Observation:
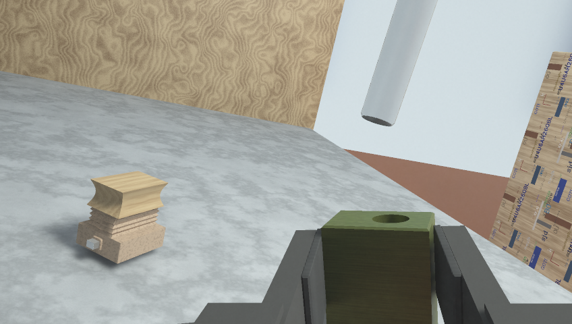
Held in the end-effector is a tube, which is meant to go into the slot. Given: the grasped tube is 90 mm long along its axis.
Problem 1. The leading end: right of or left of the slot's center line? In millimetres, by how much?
left, 2.9 mm
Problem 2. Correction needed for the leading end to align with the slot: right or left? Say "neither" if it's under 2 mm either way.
right
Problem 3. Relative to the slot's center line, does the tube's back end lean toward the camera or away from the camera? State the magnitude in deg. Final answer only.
toward, 9°
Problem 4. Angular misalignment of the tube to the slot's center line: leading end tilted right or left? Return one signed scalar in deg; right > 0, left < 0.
-21
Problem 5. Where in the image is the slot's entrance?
(390, 218)
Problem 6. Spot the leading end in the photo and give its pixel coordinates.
(376, 120)
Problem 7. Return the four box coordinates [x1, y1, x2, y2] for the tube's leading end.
[361, 115, 392, 126]
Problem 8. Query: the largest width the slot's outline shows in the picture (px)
38 px
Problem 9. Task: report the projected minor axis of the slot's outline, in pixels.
9 px
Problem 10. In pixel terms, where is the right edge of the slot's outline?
(409, 218)
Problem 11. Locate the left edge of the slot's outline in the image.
(371, 218)
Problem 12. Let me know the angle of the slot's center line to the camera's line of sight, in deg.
76°
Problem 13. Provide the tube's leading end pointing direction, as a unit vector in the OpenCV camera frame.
[-0.26, 0.91, 0.31]
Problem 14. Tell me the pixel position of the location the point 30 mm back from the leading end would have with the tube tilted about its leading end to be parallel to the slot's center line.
(372, 20)
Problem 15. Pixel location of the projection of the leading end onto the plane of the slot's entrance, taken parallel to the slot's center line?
(381, 219)
